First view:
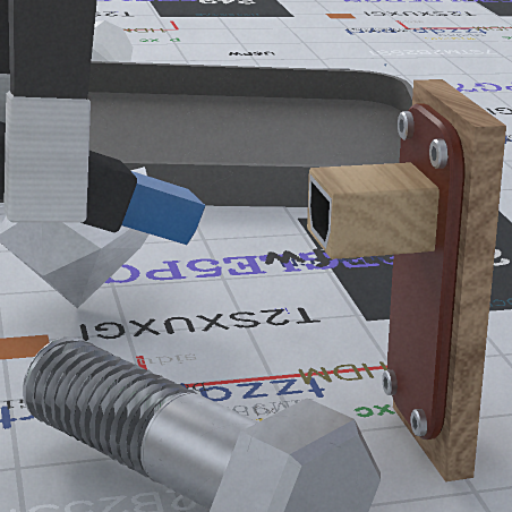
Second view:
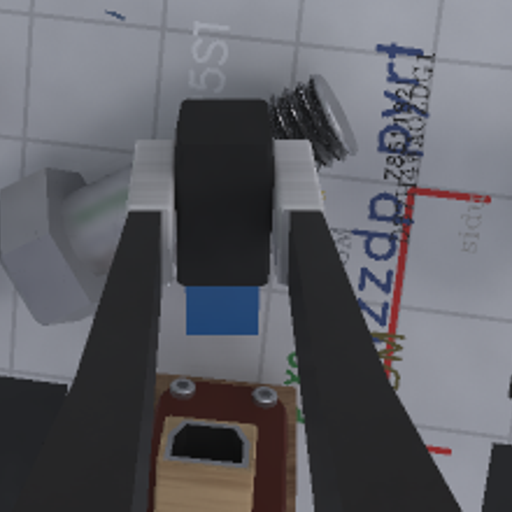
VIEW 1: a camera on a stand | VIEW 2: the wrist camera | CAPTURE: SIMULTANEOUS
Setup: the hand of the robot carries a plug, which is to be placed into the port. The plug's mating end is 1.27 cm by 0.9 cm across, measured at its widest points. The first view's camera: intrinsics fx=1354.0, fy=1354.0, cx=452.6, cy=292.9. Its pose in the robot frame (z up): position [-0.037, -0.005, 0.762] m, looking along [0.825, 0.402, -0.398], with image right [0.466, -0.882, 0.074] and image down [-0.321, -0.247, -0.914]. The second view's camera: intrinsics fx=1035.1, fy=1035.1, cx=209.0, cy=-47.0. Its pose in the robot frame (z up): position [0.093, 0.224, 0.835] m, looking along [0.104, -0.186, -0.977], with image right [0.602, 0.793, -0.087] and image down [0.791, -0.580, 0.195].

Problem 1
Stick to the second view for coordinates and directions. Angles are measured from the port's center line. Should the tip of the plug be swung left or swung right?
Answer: It should be swung left.
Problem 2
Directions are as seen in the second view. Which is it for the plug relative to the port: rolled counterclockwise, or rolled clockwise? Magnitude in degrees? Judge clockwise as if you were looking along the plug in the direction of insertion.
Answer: 6° counterclockwise
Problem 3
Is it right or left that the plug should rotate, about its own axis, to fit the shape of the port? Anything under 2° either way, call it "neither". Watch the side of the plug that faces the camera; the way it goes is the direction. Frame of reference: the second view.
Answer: left
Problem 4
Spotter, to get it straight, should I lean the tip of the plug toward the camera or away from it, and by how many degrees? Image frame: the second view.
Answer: Toward the camera, 22°
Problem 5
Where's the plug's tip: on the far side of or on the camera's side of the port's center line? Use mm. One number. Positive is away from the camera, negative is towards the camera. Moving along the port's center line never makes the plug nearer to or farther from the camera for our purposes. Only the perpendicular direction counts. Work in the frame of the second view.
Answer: -0.3
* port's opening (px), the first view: x=319, y=213
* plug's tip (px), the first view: x=189, y=218
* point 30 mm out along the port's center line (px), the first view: x=173, y=222
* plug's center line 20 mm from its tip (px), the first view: x=93, y=188
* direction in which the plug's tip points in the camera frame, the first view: [0.83, 0.26, 0.50]
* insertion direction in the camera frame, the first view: [0.93, -0.08, 0.37]
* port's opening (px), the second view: x=208, y=442
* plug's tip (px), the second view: x=221, y=314
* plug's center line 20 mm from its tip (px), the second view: x=222, y=239
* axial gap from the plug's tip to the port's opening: 26.5 mm
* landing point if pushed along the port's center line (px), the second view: x=213, y=444
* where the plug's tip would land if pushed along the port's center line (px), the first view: x=318, y=210
